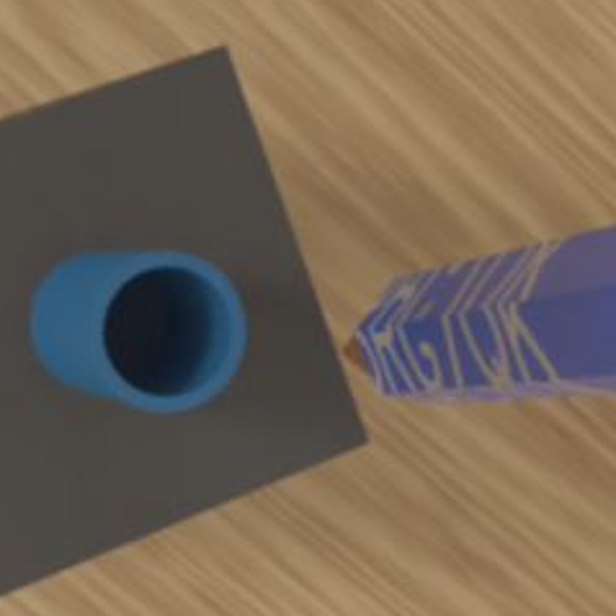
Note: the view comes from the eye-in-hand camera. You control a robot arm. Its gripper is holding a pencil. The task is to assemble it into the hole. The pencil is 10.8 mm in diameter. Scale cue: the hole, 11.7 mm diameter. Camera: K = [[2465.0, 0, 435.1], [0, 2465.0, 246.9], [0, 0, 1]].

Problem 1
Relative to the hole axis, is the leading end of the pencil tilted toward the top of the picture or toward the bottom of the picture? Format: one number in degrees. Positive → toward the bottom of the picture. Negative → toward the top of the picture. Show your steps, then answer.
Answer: Leading end at [348, 351]
50 mm back along its center line: [532, 324]
If it were straight, that would be at [557, 380]
The difference has a component of 56.7 px toward the top of the picture
At about 14.48 px/mm, that's 56.7 / 14.48 = 3.9 mm
Its back end leans asin(3.9 / 50) = 4° that way, so its leading end points toward the bottom of the picture
Final answer: 4
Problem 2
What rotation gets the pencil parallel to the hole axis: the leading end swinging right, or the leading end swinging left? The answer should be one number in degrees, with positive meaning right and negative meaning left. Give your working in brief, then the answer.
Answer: Leading end at [348, 351]
50 mm back along its center line: [532, 324]
If it were straight, that would be at [557, 380]
The difference has a component of 23.7 px left
At about 13.51 px/mm, that's 23.7 / 13.51 = 1.8 mm
Its back end leans asin(1.8 / 50) = 2° that way, so its leading end points right
Final answer: -2
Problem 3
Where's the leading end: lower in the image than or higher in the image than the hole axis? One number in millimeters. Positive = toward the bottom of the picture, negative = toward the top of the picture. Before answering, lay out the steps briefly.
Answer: Leading end at [348, 351], hole at [167, 331]
Gap along the axis ≈ 6.7 mm
Pushed straight in, it lands at [327, 348]
Its miss has a component of 19.2 px toward the bottom of the picture
Scale that way ≈ 11.12 px/mm
Offset = 19.2 / 11.12 = 1.7 mm
Final answer: 1.7
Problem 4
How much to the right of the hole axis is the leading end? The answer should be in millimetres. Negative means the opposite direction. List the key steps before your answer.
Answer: Leading end at [348, 351], hole at [167, 331]
Gap along the axis ≈ 6.7 mm
Pushed straight in, it lands at [327, 348]
Its miss has a component of 160.3 px right
Scale that way ≈ 10.8 px/mm
Offset = 160.3 / 10.8 = 14.8 mm
Final answer: 14.8
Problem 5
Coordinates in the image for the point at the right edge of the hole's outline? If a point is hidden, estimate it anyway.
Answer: [231, 330]
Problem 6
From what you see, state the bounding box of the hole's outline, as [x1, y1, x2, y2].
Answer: [102, 266, 231, 397]
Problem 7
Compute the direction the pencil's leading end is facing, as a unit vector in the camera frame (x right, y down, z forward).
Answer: [-0.29, 0.08, 0.95]
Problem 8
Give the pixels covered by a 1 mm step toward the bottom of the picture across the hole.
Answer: 11.2
